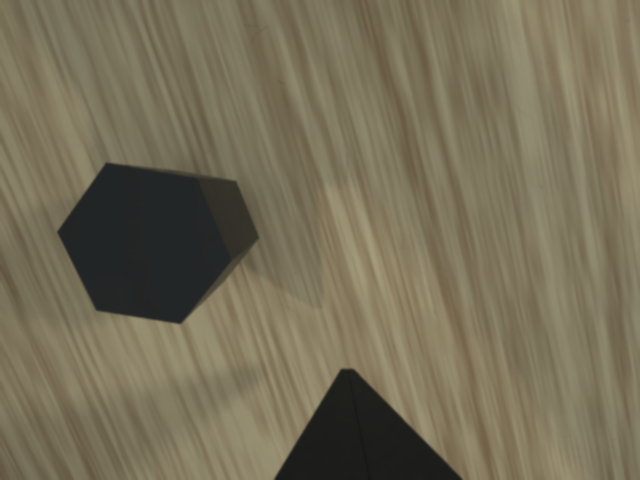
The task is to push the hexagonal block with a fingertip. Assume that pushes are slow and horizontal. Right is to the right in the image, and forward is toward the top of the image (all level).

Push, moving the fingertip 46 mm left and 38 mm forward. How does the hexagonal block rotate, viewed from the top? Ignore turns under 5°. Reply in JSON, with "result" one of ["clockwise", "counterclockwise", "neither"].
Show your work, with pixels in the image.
The push goes from (346, 375) to (206, 266).
In the image, it goes mostly left.
The center of mass is at (177, 235). Projected to the push's height, it's at (169, 238).
The push's line passes through the center of mass.
Pushing left, through the center of mass, slides it with almost no turn.
Answer: {"result": "neither"}
